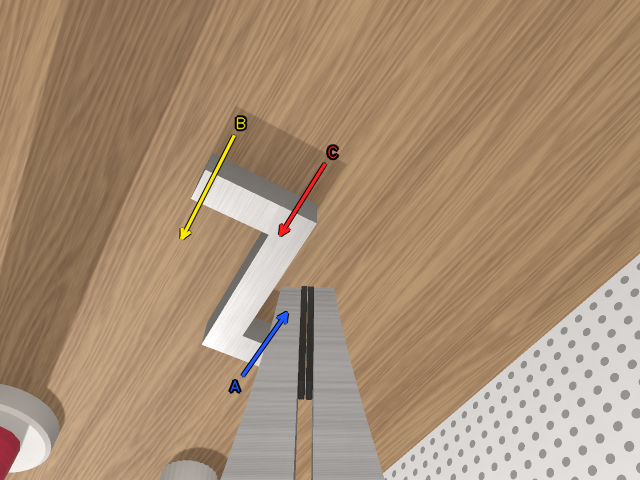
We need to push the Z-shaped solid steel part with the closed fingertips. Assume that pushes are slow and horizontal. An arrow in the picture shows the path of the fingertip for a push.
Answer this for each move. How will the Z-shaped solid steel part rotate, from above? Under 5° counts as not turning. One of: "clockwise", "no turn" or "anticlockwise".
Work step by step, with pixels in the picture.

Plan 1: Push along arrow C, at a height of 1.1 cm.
Center of mass: (256, 277)
Path: (324, 164) to (280, 234)
Looking along the push, its line passes 0.2 cm right of the center of mass.
That leaves almost no lever to turn it.
Answer: no turn
